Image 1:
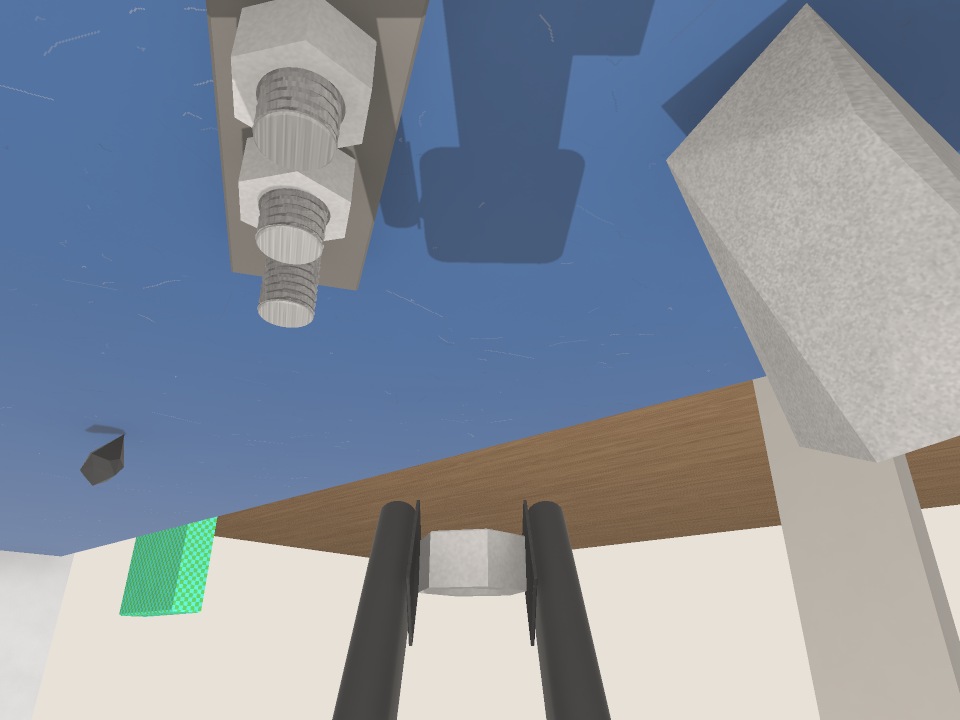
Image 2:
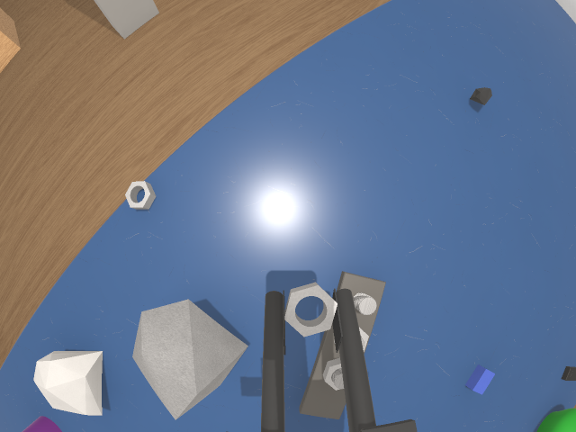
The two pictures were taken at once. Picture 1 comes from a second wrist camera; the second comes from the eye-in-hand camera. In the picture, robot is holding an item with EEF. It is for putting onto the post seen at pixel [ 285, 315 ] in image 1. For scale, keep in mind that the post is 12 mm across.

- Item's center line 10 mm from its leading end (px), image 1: (471, 590)
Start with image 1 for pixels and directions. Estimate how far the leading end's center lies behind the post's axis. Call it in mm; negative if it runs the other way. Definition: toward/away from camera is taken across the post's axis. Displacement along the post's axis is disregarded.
5.1
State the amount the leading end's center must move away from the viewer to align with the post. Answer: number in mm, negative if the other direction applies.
-5.1
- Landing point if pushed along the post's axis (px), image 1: (472, 340)
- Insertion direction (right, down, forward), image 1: [0.00, -0.91, 0.42]
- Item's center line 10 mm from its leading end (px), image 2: (311, 311)
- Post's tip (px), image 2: (368, 306)
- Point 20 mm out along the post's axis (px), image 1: (272, 403)
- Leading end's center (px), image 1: (471, 538)
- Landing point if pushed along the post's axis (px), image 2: (302, 291)
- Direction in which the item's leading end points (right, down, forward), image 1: [0.00, -0.91, 0.42]
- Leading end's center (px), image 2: (308, 306)
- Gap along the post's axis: 44.3 mm
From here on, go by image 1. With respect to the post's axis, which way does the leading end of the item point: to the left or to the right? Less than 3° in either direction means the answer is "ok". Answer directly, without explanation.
ok
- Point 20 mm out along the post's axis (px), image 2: (378, 313)
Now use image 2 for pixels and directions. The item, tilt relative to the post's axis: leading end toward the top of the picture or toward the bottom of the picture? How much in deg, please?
0°
